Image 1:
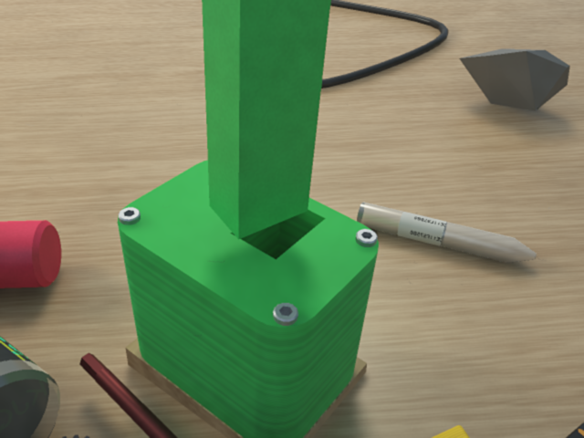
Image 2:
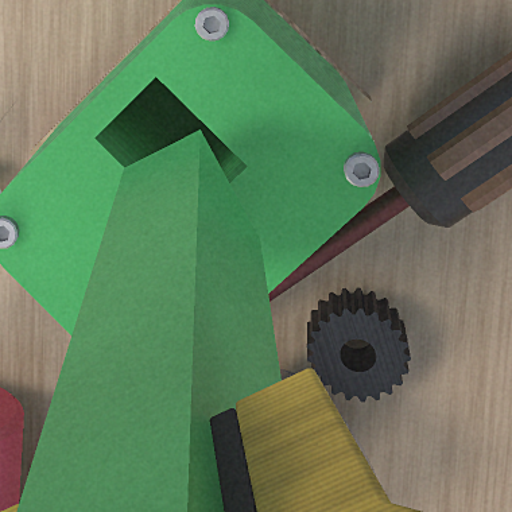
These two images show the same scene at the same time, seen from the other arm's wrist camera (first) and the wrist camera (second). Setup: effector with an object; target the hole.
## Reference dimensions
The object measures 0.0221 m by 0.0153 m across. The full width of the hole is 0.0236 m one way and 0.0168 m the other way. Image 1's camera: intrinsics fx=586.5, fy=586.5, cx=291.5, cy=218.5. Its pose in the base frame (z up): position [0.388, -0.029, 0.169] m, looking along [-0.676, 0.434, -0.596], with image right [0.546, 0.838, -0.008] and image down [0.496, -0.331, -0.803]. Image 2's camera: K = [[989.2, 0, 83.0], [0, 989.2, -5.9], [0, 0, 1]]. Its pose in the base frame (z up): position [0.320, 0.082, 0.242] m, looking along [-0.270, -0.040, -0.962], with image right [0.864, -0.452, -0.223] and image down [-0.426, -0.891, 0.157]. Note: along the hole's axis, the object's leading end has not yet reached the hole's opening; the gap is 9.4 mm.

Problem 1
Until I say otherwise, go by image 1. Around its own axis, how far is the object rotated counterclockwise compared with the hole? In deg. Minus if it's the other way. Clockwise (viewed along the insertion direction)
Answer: -17

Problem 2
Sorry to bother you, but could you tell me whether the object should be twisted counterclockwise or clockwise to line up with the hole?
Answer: Counterclockwise

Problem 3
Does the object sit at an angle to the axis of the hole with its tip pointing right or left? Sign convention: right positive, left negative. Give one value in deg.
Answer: -1

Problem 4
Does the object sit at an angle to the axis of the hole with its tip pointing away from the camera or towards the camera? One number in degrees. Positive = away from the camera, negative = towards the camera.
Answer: 3

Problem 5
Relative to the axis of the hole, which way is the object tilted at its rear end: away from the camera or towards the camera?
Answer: towards

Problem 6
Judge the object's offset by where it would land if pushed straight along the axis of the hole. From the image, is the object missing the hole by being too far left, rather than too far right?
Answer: Yes

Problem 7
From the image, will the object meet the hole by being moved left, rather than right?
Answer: No

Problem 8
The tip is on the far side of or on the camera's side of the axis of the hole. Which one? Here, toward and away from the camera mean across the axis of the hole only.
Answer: camera's side

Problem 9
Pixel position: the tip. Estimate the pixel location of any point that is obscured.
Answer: (258, 211)

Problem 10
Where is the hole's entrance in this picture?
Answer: (278, 225)

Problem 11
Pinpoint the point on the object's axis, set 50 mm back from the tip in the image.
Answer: (265, 38)

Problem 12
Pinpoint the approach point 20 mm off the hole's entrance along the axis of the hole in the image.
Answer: (281, 169)

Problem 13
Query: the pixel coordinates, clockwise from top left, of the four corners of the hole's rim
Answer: (230, 233), (281, 195), (325, 218), (275, 259)

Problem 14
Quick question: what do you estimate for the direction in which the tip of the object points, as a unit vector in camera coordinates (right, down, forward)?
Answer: [-0.07, 0.74, 0.67]

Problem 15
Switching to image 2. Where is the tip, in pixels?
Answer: (191, 201)

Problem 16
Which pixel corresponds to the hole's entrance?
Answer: (170, 152)

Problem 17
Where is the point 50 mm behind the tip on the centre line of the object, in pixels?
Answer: (185, 320)

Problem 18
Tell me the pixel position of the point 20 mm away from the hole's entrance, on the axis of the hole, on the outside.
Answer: (160, 182)

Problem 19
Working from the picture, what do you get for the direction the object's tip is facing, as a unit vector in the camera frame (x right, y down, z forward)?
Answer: [0.12, -0.10, 0.99]

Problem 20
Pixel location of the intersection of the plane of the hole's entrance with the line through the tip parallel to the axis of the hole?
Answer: (194, 186)

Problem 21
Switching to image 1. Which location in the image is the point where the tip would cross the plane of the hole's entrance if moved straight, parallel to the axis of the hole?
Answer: (258, 236)
